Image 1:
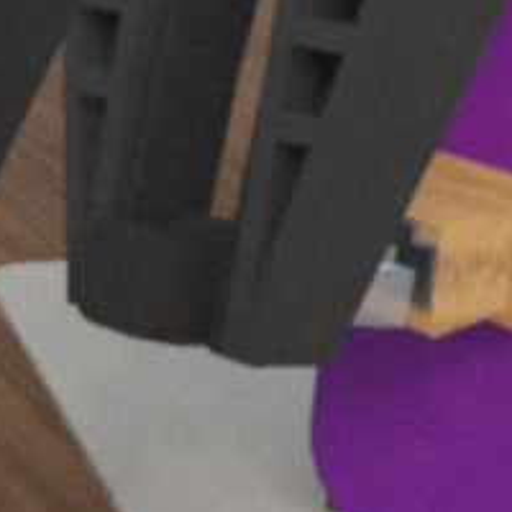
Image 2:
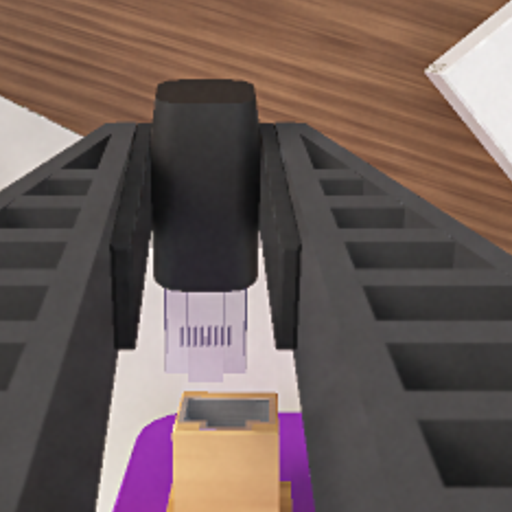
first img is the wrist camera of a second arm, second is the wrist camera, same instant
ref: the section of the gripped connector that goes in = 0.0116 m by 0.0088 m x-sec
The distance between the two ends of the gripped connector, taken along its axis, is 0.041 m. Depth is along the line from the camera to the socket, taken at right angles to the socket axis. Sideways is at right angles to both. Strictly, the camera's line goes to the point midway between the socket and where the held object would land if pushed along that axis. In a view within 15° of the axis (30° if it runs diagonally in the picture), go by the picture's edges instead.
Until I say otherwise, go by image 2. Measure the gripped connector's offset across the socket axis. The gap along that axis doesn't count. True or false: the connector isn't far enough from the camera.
False
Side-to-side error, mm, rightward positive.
-3.1 mm
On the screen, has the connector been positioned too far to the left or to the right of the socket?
It has been positioned too far to the left.
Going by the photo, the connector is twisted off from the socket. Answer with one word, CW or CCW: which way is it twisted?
CCW
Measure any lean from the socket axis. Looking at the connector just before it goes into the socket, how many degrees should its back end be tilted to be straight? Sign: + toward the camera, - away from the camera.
-12.9°
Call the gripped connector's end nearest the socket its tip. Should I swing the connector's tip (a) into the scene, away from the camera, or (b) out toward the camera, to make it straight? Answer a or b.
b
